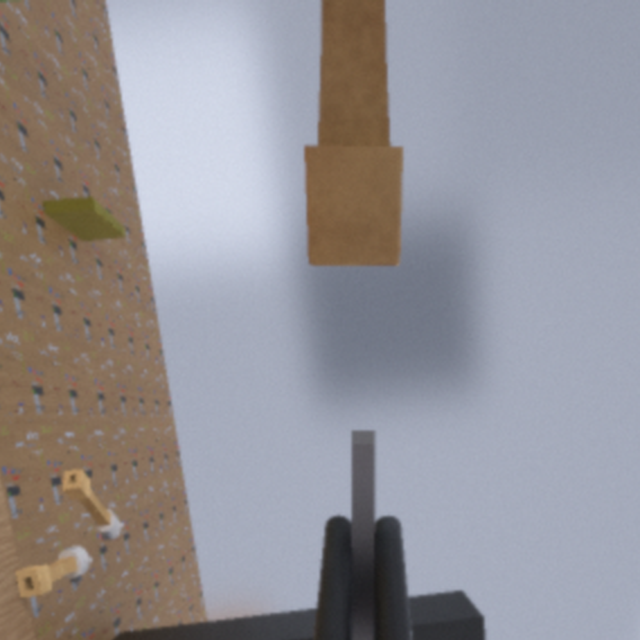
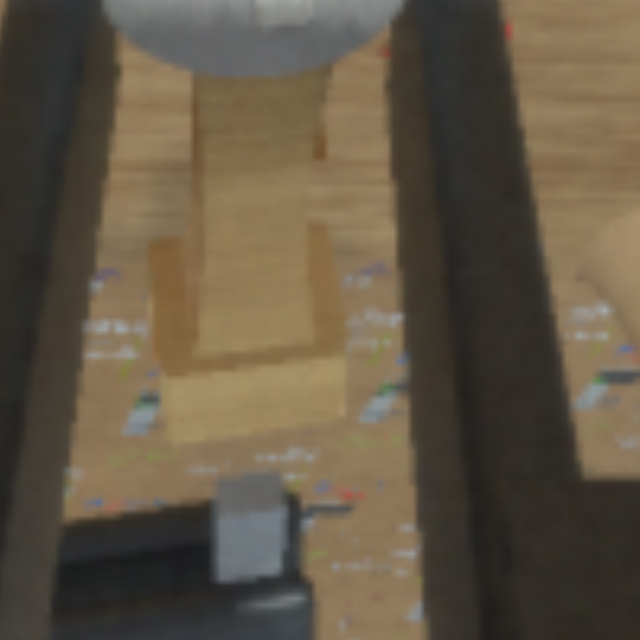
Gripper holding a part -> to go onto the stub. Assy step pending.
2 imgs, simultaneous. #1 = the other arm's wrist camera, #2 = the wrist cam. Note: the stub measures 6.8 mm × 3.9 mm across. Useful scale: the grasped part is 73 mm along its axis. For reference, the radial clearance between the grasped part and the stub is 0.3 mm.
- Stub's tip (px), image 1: x=363, y=437
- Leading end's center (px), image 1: x=354, y=260
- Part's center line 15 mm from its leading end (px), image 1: x=354, y=138
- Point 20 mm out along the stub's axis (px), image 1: x=363, y=310
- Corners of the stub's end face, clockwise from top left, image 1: x=352, y=430, x=375, y=430, x=375, y=444, x=351, y=444
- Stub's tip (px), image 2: x=250, y=493
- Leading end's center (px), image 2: x=244, y=367
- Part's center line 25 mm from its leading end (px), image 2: x=248, y=230
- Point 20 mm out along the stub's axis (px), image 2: x=253, y=412
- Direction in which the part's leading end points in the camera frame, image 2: [-0.04, 0.61, 0.79]
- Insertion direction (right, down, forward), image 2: [-0.04, 0.61, 0.79]
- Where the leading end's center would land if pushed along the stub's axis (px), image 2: x=241, y=481
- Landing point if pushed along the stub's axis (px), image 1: x=355, y=438

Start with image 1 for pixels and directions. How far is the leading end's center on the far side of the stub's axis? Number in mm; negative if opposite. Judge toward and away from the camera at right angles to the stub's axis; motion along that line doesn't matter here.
-0.7

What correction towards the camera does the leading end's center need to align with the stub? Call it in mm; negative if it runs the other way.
-0.7
